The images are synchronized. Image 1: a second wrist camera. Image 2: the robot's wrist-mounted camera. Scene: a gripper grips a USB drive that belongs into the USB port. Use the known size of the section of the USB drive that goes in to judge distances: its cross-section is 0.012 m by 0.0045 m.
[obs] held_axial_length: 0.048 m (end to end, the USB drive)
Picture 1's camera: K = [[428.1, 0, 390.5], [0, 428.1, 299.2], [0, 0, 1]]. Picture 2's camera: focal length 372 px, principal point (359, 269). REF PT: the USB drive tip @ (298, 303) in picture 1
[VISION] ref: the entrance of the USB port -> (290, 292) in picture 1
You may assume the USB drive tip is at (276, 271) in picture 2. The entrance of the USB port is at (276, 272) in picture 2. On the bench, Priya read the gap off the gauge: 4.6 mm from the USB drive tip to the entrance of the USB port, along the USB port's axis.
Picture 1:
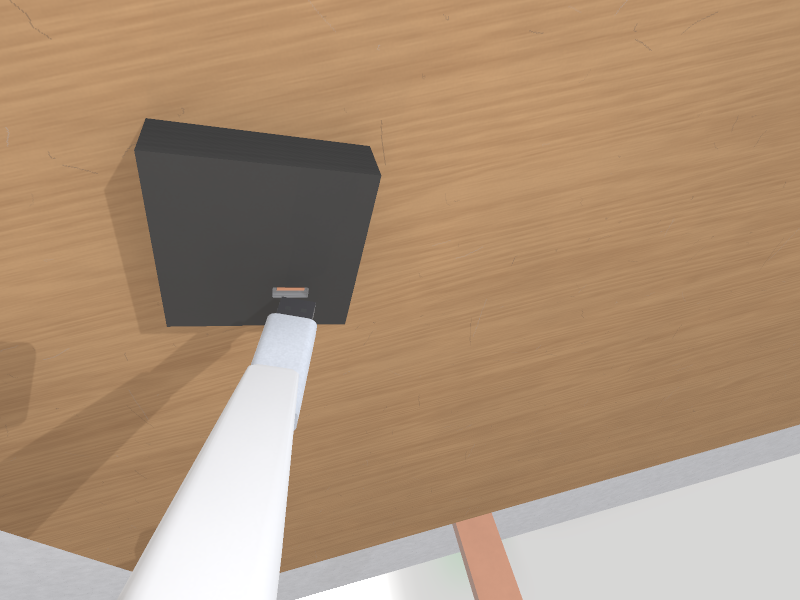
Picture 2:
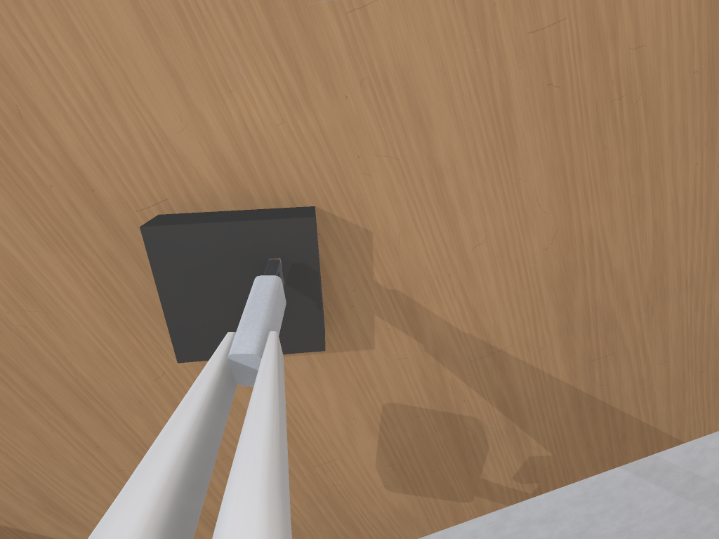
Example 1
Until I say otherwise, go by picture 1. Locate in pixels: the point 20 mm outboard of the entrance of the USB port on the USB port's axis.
(294, 335)
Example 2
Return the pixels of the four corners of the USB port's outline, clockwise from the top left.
(272, 287), (309, 287), (307, 297), (272, 297)
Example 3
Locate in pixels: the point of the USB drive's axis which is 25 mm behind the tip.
(284, 354)
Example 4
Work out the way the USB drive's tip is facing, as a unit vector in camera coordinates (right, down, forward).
[0.00, -0.62, 0.79]
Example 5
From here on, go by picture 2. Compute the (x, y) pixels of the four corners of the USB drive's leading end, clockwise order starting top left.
(268, 259), (279, 259), (284, 282), (273, 282)
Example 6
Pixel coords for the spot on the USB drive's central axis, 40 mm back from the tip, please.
(254, 349)
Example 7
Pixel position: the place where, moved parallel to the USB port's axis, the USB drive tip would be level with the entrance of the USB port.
(277, 266)
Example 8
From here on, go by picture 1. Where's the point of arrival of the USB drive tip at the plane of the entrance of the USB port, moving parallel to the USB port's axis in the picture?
(297, 294)
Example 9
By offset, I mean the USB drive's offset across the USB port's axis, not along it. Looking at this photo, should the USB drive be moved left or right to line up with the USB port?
It should be moved left.
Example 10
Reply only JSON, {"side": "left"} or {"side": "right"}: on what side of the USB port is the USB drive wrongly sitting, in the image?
{"side": "right"}
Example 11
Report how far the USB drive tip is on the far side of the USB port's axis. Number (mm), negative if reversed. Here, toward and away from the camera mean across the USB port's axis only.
+1.3
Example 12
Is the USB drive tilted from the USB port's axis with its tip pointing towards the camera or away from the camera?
away
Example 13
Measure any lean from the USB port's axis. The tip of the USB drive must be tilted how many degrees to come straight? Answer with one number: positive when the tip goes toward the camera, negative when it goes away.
+8°
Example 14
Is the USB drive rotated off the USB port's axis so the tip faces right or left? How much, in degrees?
right, 14°
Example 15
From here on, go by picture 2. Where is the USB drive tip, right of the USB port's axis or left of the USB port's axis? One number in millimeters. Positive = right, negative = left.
+0.1
